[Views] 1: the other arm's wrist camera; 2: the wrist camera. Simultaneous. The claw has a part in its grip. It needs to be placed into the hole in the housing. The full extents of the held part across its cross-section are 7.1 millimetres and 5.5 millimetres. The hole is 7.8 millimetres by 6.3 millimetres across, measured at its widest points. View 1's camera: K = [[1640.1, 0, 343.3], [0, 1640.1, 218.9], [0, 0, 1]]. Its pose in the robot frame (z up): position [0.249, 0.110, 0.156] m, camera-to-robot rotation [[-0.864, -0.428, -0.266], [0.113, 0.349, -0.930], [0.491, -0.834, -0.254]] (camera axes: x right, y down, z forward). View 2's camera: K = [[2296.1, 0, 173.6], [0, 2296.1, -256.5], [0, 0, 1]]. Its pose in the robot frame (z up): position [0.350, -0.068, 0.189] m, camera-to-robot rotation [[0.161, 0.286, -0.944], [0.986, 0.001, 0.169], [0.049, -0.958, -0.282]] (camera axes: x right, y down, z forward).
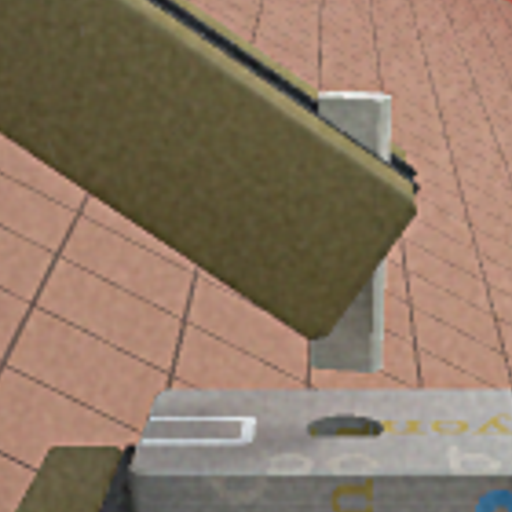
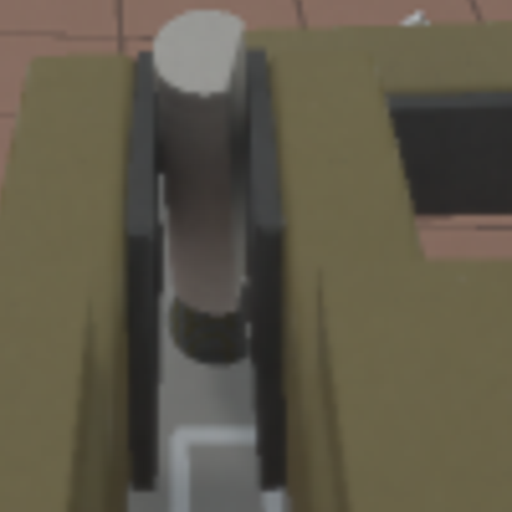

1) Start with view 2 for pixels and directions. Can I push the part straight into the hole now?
Not yet. Roll the part 13° counterclockwise, as seen from its tail end. Then guide it straight in.
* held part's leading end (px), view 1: [346, 365]
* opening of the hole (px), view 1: [344, 428]
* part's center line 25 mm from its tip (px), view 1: [354, 112]
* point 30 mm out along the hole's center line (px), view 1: [345, 130]
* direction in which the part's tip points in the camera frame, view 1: [-0.03, 0.98, 0.19]
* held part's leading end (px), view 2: [217, 273]
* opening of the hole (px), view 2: [217, 319]
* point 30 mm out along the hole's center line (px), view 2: [216, 90]
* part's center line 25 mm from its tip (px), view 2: [206, 66]
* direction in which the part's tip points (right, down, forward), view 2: [0.04, 0.72, 0.70]
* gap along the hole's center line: 6.6 mm
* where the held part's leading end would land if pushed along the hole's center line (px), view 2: [218, 318]
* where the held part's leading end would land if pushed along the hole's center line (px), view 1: [346, 428]
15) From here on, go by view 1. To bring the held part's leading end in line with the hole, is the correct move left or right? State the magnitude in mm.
left, 0.1 mm
